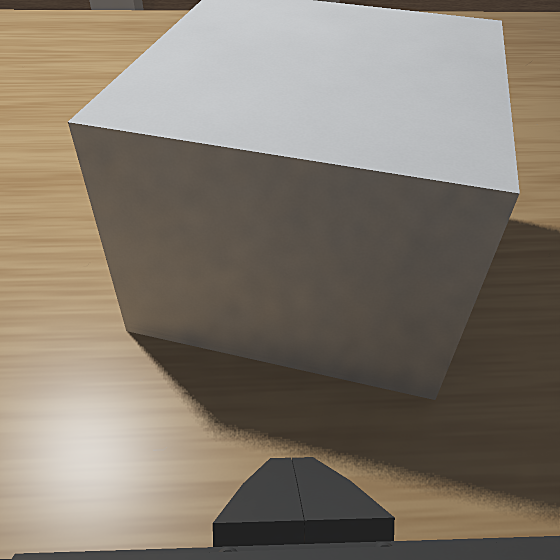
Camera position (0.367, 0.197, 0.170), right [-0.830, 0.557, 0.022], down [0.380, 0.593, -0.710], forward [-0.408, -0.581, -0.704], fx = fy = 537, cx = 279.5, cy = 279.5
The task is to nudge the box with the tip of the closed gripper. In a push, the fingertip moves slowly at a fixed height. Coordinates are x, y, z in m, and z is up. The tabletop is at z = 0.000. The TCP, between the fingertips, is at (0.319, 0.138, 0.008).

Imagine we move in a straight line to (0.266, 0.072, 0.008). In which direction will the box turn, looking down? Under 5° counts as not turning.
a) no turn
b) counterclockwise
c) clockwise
a

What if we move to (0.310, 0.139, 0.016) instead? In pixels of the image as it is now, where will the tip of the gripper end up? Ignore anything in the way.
(317, 455)
